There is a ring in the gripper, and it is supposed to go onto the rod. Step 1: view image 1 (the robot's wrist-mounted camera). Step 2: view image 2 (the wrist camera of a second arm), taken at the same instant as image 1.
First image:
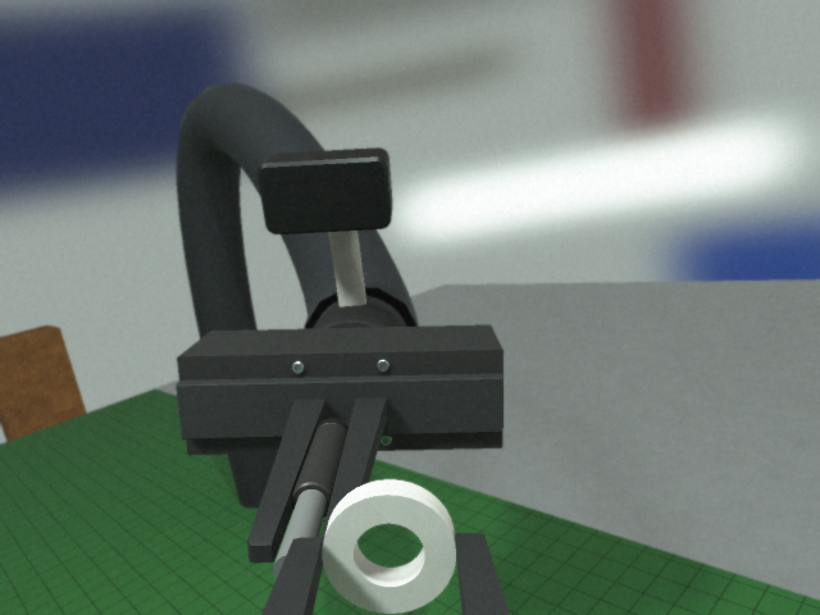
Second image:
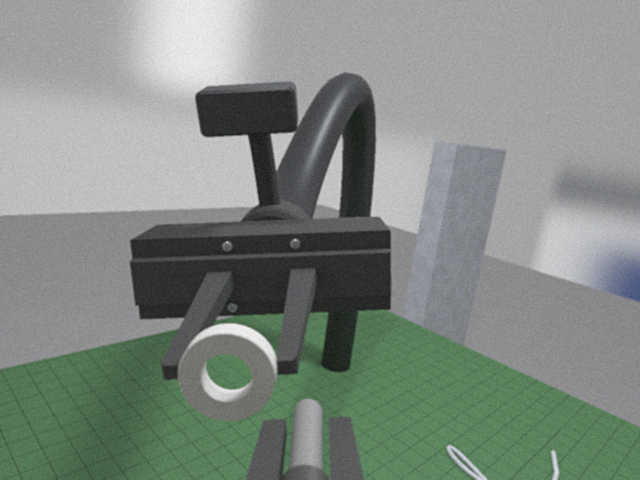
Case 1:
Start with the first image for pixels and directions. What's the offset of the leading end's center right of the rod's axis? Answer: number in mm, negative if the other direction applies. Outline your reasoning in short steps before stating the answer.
Leading end at [390, 537], rod at [290, 570]
Gap along the axis ≈ 3.0 mm
Pushed straight on, it lands at [391, 529]
Its miss has a component of 90.6 px right
Scale that way ≈ 4.26 px/mm
Offset = 90.6 / 4.26 = 21.3 mm
=> +21.3
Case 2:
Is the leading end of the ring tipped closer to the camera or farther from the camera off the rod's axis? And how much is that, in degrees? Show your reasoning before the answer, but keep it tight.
Leading end at [390, 537]
10 mm back along its center line: [388, 565]
If it were straight, that would be at [388, 565]
The difference has a component of 0.1 px farther from the camera
At about 4.17 px/mm, that's 0.1 / 4.17 = 0.0 mm
Its rear end leans asin(0.0 / 10) = 0° that way
=> 0 deg
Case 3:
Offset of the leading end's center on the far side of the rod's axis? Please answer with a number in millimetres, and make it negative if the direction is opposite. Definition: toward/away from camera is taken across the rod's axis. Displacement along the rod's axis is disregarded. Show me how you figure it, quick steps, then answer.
The first image: leading end at [390, 537], rod at [290, 570]
The second image: leading end at [226, 378], rod at [308, 411]
Let g be the gap along the axis, d the offset away from the first image's camera, and s the offset to the right in the first image
s ≈ 21.2 mm
In the first image it looks -12.0 mm out along the axis: 0.61 g + 0.79 d - 0.09 s = -12.0
In the second image it looks 8.6 mm out along the axis: 0.54 g - 0.8 d - 0.25 s = 8.6
Solving: g = 3.2 mm, d = -15.2 mm
=> -15.2
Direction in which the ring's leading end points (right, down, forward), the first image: [0.00, -0.22, 0.98]
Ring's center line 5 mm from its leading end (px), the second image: [229, 370]
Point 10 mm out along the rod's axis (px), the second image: [308, 393]
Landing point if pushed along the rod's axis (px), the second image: [224, 383]
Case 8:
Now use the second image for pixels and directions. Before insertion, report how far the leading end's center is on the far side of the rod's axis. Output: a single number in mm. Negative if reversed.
-4.2
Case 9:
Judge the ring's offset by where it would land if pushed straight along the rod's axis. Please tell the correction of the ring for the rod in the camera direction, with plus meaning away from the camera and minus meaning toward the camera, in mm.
+4.2 mm
